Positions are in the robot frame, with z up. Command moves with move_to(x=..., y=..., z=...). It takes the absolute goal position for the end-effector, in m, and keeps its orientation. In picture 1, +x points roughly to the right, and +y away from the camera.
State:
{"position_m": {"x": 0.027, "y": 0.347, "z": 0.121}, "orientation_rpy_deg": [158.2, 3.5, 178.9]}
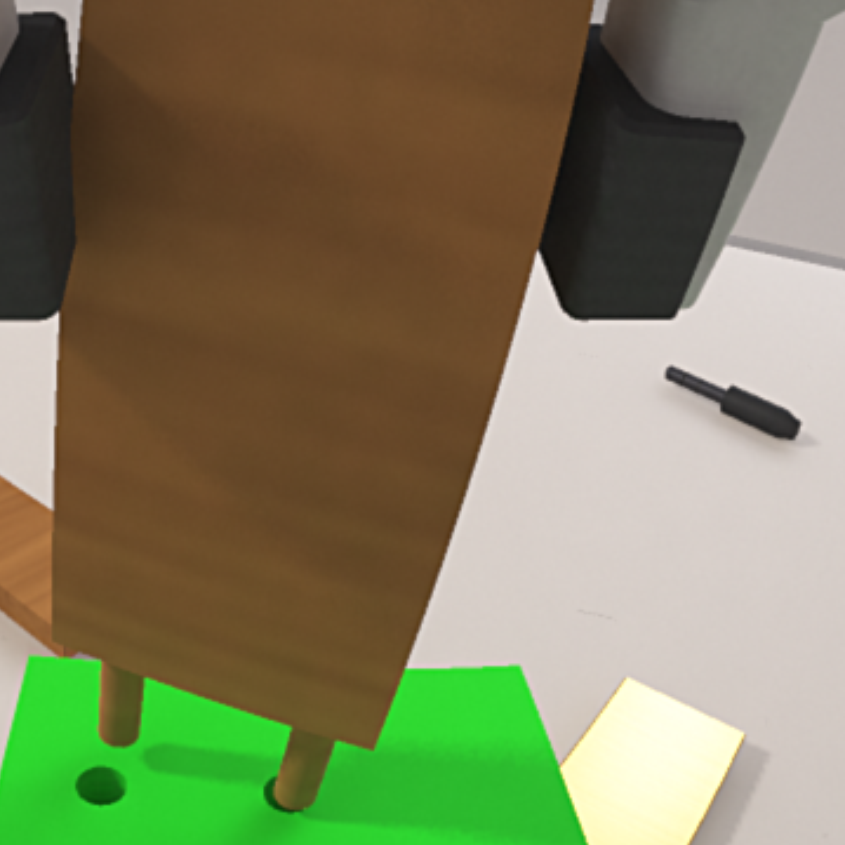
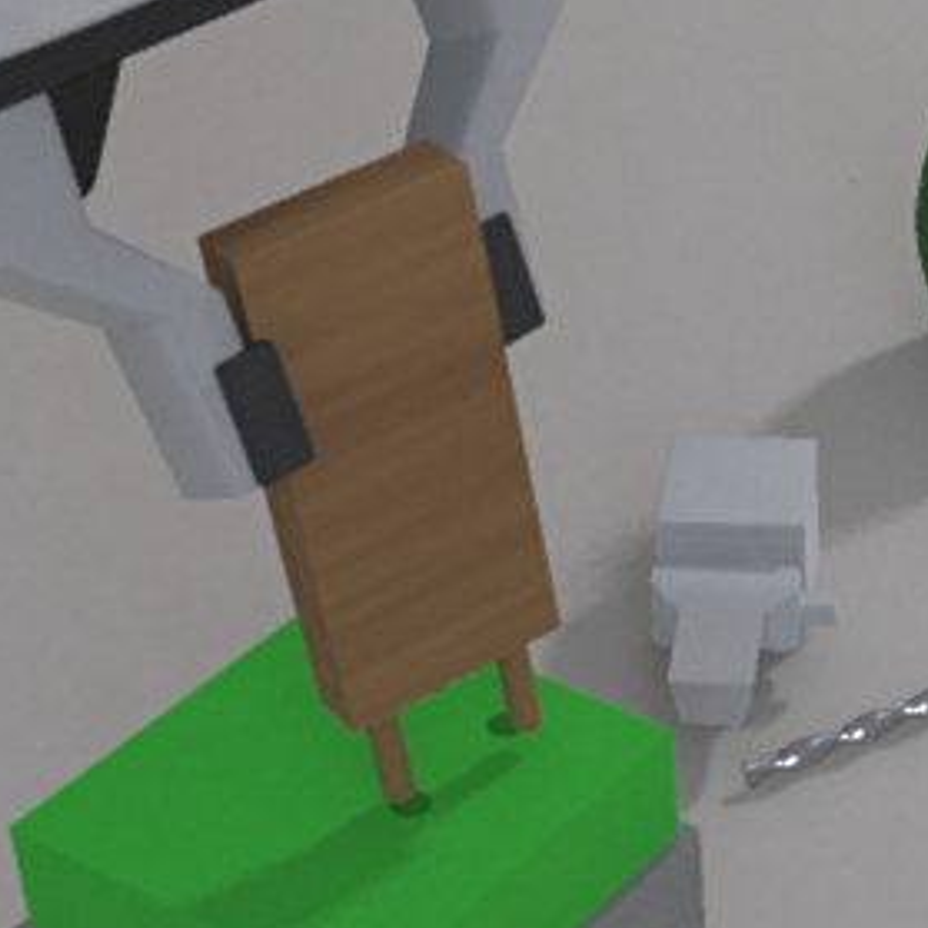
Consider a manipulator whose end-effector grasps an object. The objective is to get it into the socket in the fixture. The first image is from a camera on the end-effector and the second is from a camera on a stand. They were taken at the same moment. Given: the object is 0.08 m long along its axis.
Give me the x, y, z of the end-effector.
{"x": 0.027, "y": 0.347, "z": 0.121}
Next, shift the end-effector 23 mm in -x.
move_to(x=0.004, y=0.347, z=0.121)
